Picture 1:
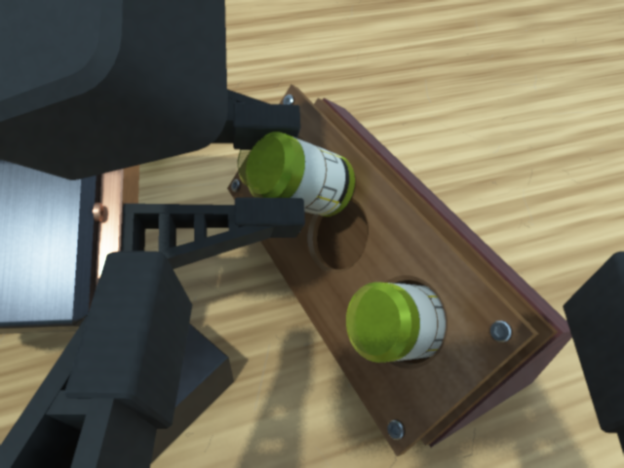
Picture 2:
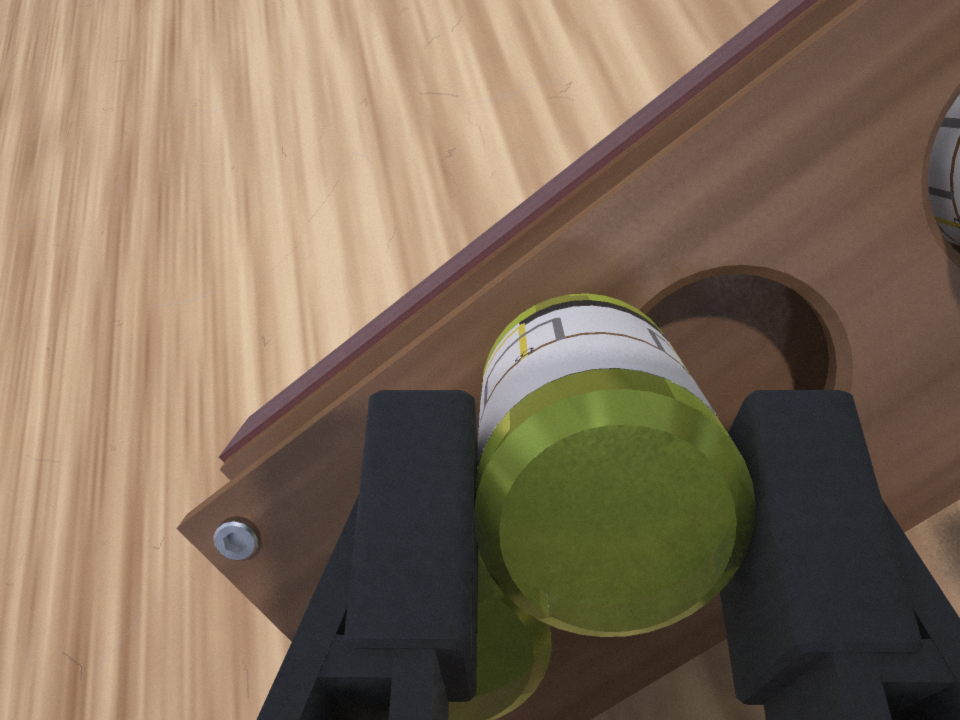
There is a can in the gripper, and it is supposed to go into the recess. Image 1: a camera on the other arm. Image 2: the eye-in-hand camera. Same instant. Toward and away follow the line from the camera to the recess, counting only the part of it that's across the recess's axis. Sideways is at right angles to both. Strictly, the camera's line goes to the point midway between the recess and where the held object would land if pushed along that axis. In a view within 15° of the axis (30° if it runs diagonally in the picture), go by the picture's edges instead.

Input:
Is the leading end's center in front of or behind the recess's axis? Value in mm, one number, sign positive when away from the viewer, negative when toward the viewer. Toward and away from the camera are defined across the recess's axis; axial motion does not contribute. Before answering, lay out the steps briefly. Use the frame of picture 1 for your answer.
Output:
Picture 1: leading end at (333,186), recess at (336,233)
Picture 2: leading end at (578,382), recess at (729,384)
Let g be the gap along the axis, d the offset away from picture 1's camera, and s the offset downward in picture 1
s ≈ -15.9 mm
In picture 1 it looks 4.2 mm out along the axis: 0.65 g + 0.76 d + 0.06 s = 4.2
In picture 2 it looks -13.3 mm across the axis (right is positive): -0.88 d + 0.47 s = -13.3
Solving: g = 0.2 mm, d = 6.6 mm
So: 6.6
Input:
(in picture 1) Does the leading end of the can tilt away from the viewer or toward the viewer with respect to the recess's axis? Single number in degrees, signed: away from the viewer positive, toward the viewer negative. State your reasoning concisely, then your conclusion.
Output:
If it were straight, the can would be seen about 43° from end-on
It's seen about 43° from end-on
Its back end leans 43 - 43 = 0°
So: 0
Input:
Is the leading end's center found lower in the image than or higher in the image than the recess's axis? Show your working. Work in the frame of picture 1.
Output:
Leading end at (333,186), recess at (336,233)
Gap along the axis ≈ 0.1 mm
Pushed straight in, it lands at (334,186)
Its miss has a component of 44.9 px toward the top of the picture
Scale that way ≈ 2.83 px/mm
Offset = 44.9 / 2.83 = 15.9 mm
So: higher
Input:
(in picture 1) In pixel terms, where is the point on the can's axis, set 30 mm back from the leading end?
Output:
(271,167)
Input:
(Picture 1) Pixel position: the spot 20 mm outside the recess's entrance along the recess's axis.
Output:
(296,225)
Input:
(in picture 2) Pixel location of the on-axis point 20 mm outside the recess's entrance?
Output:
(787,461)
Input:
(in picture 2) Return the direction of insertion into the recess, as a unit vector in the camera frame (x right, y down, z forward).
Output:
[0.02, -0.32, 0.95]
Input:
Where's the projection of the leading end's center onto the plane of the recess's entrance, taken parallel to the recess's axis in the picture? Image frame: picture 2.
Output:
(578,382)
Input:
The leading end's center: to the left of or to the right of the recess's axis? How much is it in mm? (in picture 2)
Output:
left, 15.1 mm
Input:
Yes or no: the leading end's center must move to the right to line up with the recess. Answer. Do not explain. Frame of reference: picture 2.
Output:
yes
